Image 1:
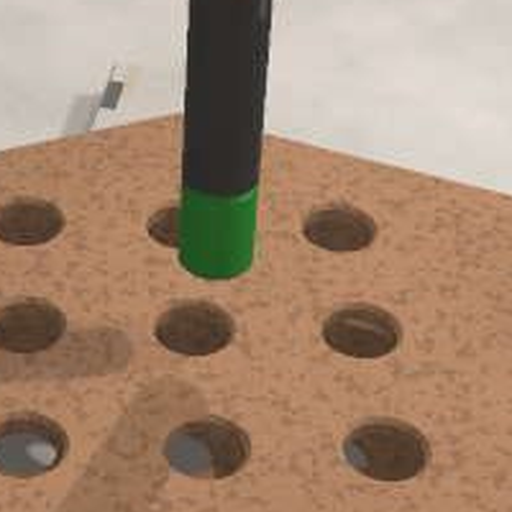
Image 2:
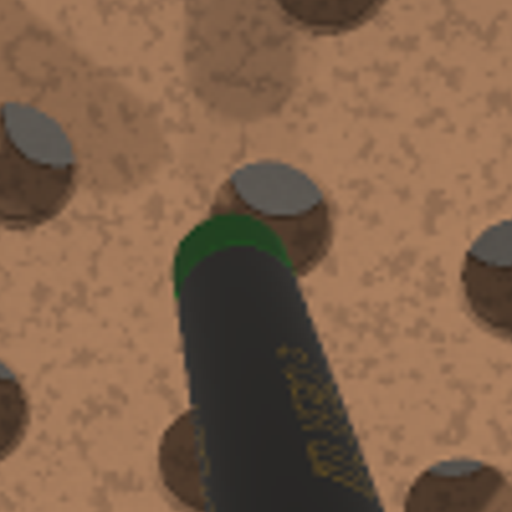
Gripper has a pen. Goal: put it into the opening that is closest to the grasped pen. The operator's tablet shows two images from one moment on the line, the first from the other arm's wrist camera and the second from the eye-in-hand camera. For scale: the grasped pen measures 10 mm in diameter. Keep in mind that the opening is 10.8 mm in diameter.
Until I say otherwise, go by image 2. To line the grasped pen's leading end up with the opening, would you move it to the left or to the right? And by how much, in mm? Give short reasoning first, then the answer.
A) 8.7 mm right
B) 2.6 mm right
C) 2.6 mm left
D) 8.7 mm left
Leading end at (230,268), opening at (268,221)
Gap along the axis ≈ 12.8 mm
Pushed straight in, it lands at (240,234)
Its miss has a component of 28.4 px to the left
Scale that way ≈ 10.98 px/mm
Offset = 28.4 / 10.98 = 2.6 mm
Answer: B

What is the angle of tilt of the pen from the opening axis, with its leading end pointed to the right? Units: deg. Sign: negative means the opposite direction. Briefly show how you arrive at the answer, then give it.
Leading end at (230,268)
50 mm back along its center line: (278,456)
If it were straight, that would be at (174,460)
The difference has a component of 104.1 px to the right
At about 15.97 px/mm, that's 104.1 / 15.97 = 6.5 mm
Its back end leans asin(6.5 / 50) = 7° that way, so its leading end points to the left
Answer: -7

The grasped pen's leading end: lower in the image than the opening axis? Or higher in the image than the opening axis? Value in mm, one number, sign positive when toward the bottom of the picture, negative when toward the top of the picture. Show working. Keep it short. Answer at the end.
Leading end at (230,268), opening at (268,221)
Gap along the axis ≈ 12.8 mm
Pushed straight in, it lands at (240,234)
Its miss has a component of 13.4 px toward the bottom of the picture
Scale that way ≈ 10.71 px/mm
Offset = 13.4 / 10.71 = 1.3 mm
Answer: 1.3
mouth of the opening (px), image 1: (192,326)
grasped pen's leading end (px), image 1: (215,264)
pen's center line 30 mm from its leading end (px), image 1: (227,50)
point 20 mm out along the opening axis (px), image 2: (255,274)
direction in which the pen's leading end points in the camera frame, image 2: [-0.13, -0.22, 0.97]
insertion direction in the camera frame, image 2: [0.00, -0.23, 0.97]
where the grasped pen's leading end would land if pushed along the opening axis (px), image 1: (206,337)

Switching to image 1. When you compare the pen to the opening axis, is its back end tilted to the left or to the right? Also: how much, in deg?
left, 3°

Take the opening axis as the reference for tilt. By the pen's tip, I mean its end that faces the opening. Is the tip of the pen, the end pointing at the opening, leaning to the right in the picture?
Yes
